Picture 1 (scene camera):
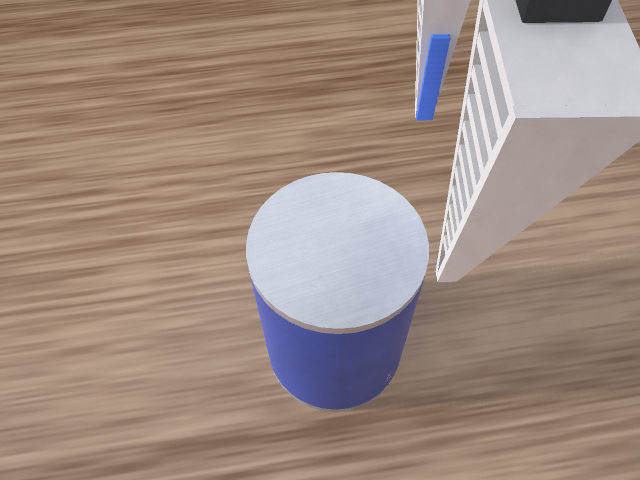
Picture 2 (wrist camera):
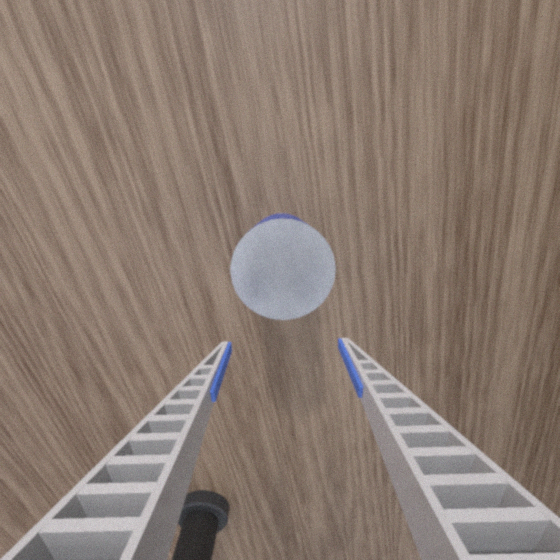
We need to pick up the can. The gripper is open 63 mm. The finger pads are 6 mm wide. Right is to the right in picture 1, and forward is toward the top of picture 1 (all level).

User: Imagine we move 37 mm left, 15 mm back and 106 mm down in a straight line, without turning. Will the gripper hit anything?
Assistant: Yes
